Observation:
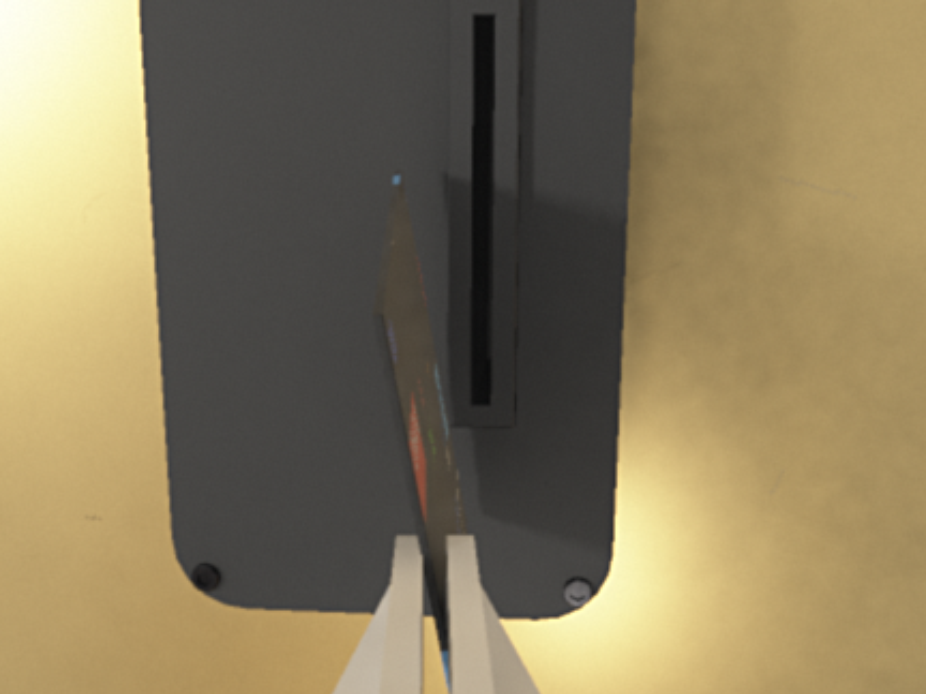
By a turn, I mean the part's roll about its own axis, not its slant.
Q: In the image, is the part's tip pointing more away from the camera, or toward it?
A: away
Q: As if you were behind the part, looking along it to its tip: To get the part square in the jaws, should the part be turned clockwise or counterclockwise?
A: clockwise
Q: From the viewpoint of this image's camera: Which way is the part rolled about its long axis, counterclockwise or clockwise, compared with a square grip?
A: counterclockwise
